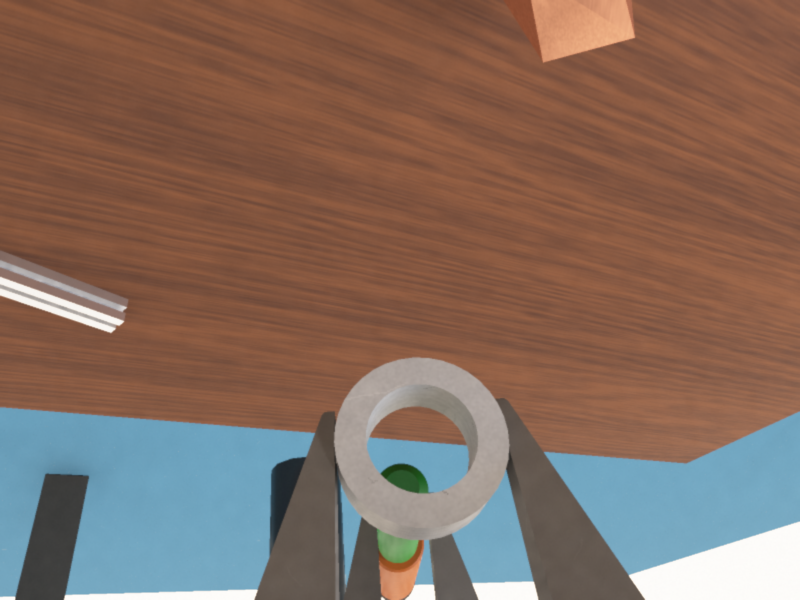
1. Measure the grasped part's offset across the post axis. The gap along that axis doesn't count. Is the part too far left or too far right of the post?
right
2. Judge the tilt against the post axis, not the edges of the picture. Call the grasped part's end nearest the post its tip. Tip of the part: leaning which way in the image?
Left
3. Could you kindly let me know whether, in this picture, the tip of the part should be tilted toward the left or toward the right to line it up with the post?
The tip should be tilted toward the right.
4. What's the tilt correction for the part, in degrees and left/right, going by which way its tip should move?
2° right
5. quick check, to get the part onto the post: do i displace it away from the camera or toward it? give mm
toward the camera, 3 mm
